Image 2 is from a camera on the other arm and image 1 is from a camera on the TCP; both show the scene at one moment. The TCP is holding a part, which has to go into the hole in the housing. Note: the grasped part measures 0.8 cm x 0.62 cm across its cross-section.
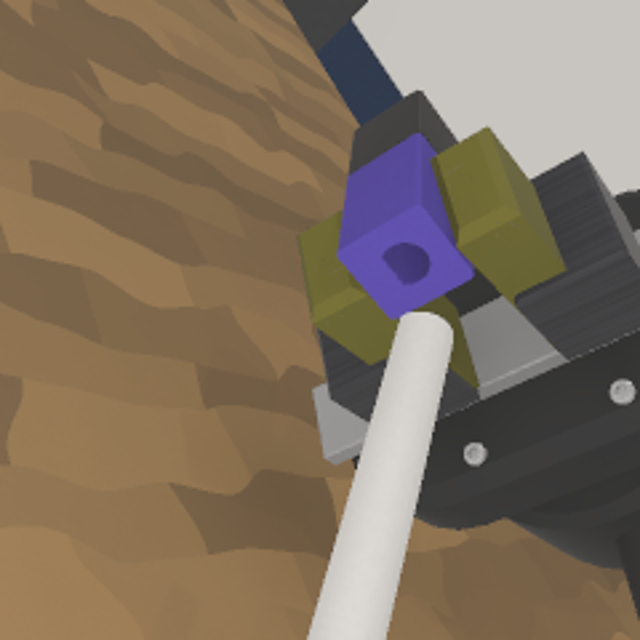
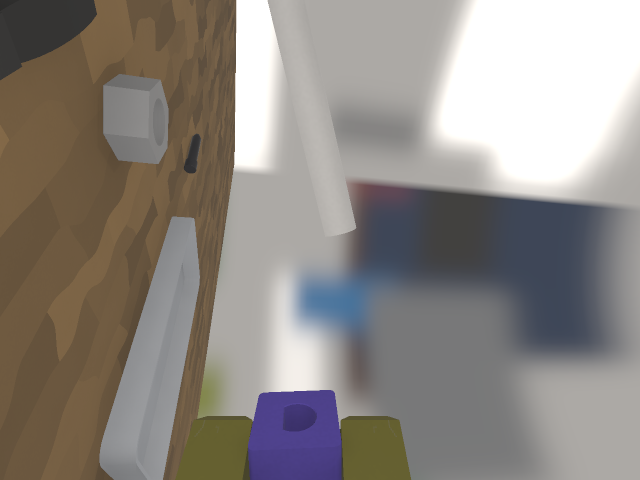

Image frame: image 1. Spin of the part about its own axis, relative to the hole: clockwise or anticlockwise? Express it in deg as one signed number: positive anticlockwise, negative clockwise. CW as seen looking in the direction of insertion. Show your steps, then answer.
Across its tip, its midline runs from (401, 334) to (446, 332)
Matched to the hole, that would run from (404, 340) to (443, 326)
So it's rolled about 19° clockwise
=> -19

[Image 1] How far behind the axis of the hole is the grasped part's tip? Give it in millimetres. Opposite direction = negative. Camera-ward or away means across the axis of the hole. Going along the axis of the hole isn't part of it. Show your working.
Image 1: tip at (423, 333), hole at (405, 264)
Image 2: tip at (338, 231), hole at (296, 416)
Let g be the gap along the axis, d the offset away from image 1's camera, and s the offset to the right in image 1
s ≈ 2.9 mm
In image 1 it looks 9.0 mm out along the axis: 0.55 g + 0.84 d - 0.01 s = 9.0
In image 2 it looks 35.9 mm out along the axis: 0.8 g - 0.48 d - 0.36 s = 35.9
Solving: g = 37.8 mm, d = -14.0 mm
=> -14.0

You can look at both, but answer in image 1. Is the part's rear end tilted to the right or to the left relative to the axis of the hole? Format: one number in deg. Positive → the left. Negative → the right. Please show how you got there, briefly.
Tip at (423, 333)
30 mm back along its center line: (374, 523)
If it were straight, that would be at (424, 506)
The difference has a component of 50.4 px to the left
At about 9.34 px/mm, that's 50.4 / 9.34 = 5.4 mm
Its rear end leans asin(5.4 / 30) = 10° that way, so its tip points to the right
=> +10

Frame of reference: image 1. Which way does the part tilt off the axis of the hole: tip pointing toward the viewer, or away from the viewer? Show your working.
Tip at (423, 333)
30 mm back along its center line: (374, 523)
If it were straight, that would be at (424, 506)
The difference has a component of 24.2 px away from the viewer
At about 6.3 px/mm, that's 24.2 / 6.3 = 3.8 mm
Its rear end leans asin(3.8 / 30) = 7° that way, so its tip points toward the viewer
=> toward
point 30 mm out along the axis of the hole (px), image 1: (402, 376)
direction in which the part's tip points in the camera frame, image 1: [0.26, -0.68, 0.68]
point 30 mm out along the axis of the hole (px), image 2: (291, 279)
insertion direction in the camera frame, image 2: [0.02, 0.98, 0.17]
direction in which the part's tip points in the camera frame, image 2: [0.24, 0.95, 0.18]
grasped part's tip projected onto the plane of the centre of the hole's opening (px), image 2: (339, 386)
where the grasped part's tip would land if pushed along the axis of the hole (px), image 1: (423, 193)
